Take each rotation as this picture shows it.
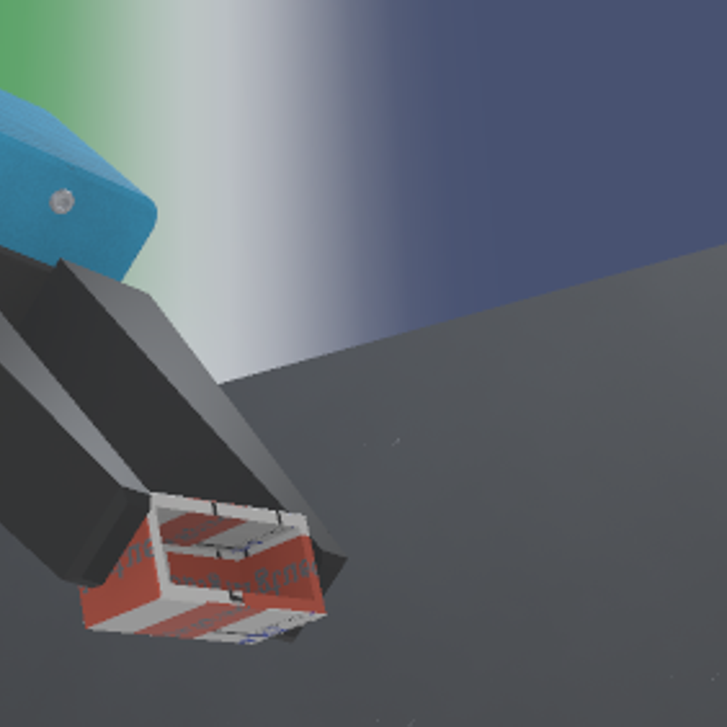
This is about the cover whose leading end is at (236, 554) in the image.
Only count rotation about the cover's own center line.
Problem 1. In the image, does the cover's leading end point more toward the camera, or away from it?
toward

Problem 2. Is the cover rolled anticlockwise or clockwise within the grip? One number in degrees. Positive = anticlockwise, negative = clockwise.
7

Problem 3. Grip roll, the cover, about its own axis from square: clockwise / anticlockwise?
anticlockwise
